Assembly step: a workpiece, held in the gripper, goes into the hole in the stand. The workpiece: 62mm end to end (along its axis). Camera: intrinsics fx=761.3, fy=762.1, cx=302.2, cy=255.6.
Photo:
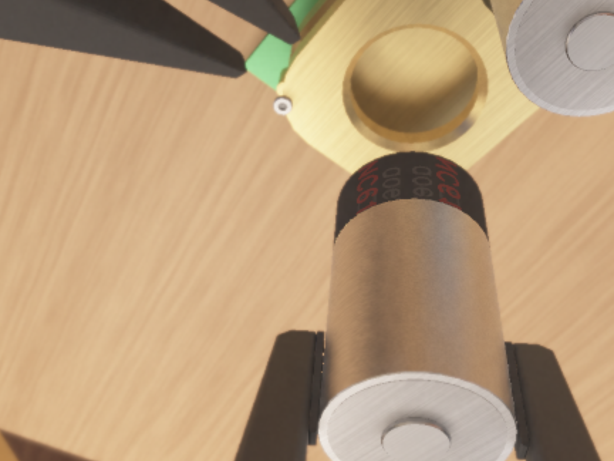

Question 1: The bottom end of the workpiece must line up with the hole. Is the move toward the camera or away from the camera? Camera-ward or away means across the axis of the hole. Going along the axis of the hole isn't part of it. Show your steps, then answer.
Tip at (409, 211), hole at (414, 92)
Gap along the axis ≈ 44.0 mm
Pushed straight in, it lands at (404, 110)
Its miss has a component of 17.2 px away from the camera
Scale that way ≈ 3.31 px/mm
Offset = 17.2 / 3.31 = 5.2 mm
Final answer: Toward
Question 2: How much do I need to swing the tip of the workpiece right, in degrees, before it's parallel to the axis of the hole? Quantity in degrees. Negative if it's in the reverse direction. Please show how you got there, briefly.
Tip at (409, 211)
50 mm back along its center line: (414, 385)
If it were straight, that would be at (416, 385)
The difference has a component of 2.1 px left
At about 5.69 px/mm, that's 2.1 / 5.69 = 0.4 mm
Its rear end leans asin(0.4 / 50) = 0° that way
Final answer: 0
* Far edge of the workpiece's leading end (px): (412, 265)
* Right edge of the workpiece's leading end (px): (483, 207)
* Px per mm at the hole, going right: 3.8
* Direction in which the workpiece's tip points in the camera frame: [0.09, -0.66, 0.75]
